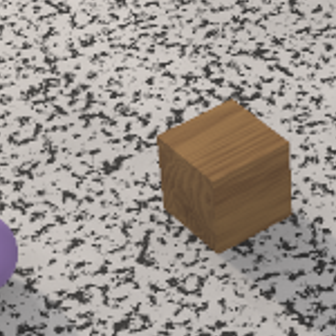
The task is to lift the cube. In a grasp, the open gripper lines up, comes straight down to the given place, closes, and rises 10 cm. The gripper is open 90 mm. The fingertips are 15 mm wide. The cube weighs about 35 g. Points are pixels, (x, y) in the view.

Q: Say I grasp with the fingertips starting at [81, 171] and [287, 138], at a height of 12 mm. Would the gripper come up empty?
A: Yes.
